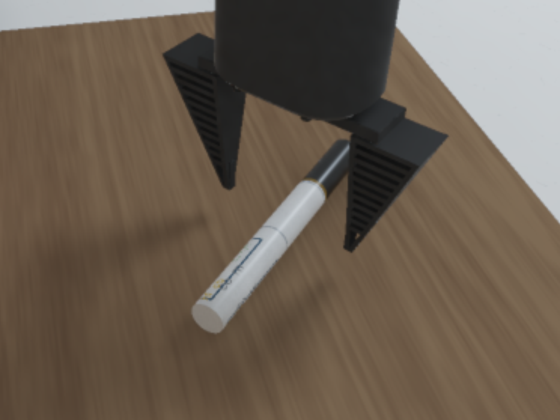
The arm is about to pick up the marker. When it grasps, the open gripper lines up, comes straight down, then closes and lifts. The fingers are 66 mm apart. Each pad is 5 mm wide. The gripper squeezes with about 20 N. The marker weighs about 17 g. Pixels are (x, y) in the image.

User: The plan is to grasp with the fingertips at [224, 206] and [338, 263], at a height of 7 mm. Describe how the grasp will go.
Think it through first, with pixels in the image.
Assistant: Way in: clear.
The fingers overlap it by 9 mm from their tips.
Width at the pads: 16 mm
Once gripped, the pads press on it about 5° from head-on.
Weight: about 17 g
Center of mass: [285, 224], 6 mm horizontally from the middle of where it's gripped
The pads can hold that.
Answer: It's held firmly, and lifts cleanly.
